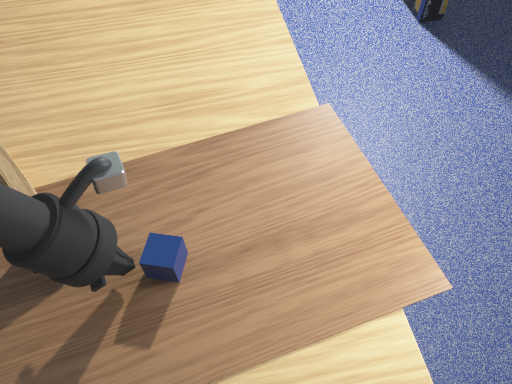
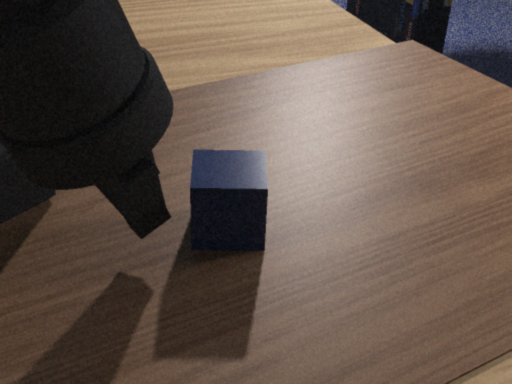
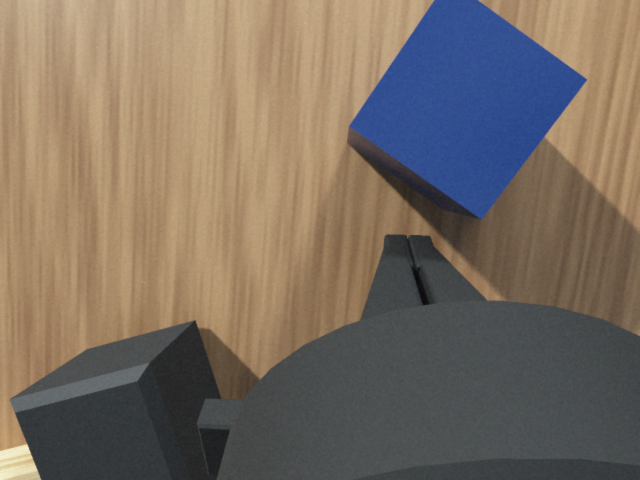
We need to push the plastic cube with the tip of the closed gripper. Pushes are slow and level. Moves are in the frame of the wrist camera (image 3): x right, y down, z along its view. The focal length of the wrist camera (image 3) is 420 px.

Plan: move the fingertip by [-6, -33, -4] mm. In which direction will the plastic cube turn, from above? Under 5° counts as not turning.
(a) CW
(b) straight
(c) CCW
a

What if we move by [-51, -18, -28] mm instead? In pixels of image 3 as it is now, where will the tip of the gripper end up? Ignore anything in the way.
[209, 192]

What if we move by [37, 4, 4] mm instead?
[519, 274]
